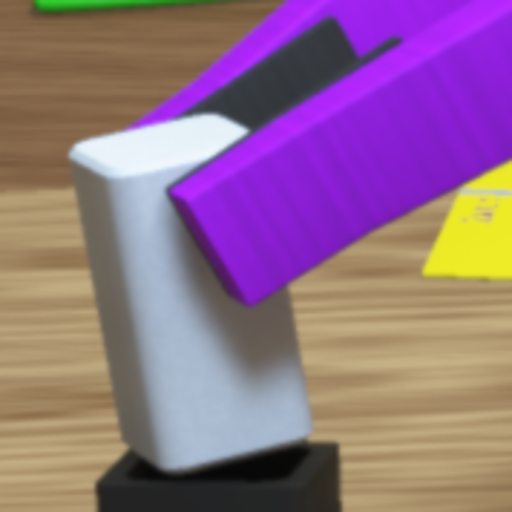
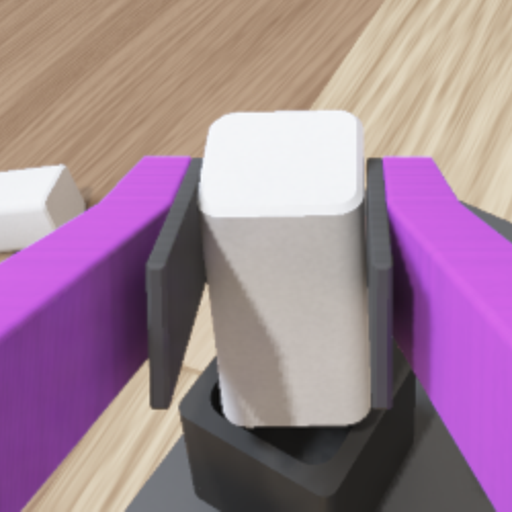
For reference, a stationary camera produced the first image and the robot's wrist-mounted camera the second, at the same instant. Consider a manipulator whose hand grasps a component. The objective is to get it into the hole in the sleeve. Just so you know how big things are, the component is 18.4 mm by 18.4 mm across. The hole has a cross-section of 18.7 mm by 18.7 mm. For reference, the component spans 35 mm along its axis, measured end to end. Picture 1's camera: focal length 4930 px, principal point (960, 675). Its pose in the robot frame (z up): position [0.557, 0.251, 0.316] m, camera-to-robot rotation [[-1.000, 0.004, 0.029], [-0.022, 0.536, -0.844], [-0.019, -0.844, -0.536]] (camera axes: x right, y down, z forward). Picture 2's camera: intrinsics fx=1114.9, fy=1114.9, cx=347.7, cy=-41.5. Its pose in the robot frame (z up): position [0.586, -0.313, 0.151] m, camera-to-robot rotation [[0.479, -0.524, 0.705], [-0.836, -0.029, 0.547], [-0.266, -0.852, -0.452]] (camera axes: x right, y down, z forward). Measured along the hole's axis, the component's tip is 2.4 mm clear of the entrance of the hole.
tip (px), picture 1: (218, 441)
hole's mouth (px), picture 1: (219, 462)
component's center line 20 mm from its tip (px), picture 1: (187, 271)
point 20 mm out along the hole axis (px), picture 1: (212, 288)
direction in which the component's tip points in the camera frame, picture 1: [0.12, 0.93, 0.34]
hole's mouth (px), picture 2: (299, 380)
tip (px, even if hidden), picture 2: (299, 369)
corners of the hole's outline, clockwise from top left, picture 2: (279, 298), (396, 357), (322, 474), (199, 403)
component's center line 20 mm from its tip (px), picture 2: (290, 253)
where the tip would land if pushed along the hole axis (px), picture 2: (300, 380)
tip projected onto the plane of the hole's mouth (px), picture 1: (219, 462)
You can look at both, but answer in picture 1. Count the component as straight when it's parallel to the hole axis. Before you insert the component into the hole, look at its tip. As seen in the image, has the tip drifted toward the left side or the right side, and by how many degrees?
The right side, 7 degrees
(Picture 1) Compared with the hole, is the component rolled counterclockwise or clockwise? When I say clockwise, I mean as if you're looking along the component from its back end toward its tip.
counterclockwise
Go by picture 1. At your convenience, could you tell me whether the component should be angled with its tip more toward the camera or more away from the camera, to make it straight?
Toward
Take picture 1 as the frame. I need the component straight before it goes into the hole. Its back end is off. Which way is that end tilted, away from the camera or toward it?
Toward the camera.
